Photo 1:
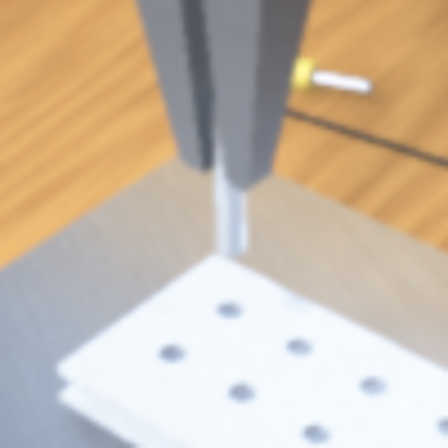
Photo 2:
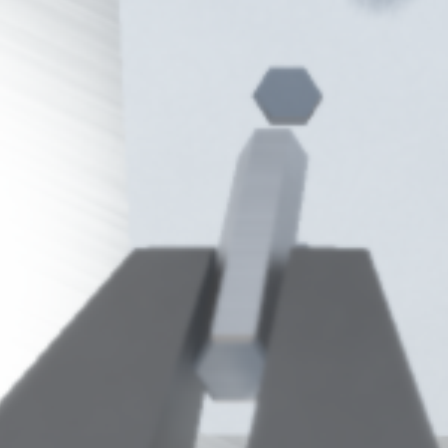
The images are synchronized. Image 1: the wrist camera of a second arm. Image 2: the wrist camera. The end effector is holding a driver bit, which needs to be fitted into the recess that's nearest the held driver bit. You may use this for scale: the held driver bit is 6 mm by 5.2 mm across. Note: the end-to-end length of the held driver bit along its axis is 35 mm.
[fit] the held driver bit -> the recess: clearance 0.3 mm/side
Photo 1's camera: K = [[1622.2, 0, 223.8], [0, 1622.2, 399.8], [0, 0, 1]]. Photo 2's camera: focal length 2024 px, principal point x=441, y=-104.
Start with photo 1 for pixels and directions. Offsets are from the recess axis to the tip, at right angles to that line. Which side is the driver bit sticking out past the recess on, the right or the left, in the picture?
right
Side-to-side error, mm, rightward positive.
1 mm
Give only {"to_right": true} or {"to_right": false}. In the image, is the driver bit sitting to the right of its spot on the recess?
{"to_right": true}
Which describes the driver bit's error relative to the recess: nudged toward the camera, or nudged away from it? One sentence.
It's nudged away from the camera.
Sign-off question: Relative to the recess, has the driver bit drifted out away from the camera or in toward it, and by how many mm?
Out away from the camera, 1 mm
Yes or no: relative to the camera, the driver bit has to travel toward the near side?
Yes
